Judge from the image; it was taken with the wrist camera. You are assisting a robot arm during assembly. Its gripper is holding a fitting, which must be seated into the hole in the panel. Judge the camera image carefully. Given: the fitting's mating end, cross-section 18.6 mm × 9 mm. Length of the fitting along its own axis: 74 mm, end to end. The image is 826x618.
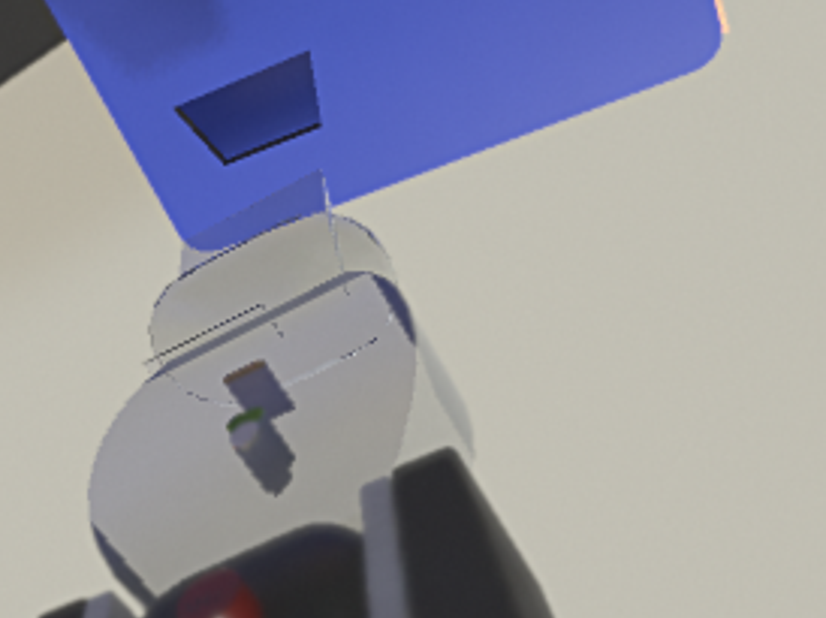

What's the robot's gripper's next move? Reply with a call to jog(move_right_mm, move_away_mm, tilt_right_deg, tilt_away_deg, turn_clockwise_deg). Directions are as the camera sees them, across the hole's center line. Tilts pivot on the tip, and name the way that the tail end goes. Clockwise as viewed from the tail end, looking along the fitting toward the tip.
jog(-5.1, -3.5, -6, 3, 4)
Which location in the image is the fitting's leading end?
(269, 234)
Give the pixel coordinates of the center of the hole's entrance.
(256, 113)
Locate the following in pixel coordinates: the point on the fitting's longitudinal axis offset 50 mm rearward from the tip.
(279, 507)
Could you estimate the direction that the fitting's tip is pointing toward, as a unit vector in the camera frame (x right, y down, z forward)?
[-0.02, -0.53, 0.85]
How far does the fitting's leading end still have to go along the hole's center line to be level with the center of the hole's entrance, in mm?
25.3 mm
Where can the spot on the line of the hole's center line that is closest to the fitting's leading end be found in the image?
(233, 198)
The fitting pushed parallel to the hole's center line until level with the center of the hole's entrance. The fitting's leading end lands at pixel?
(287, 145)
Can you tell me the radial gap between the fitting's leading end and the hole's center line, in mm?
6.2 mm
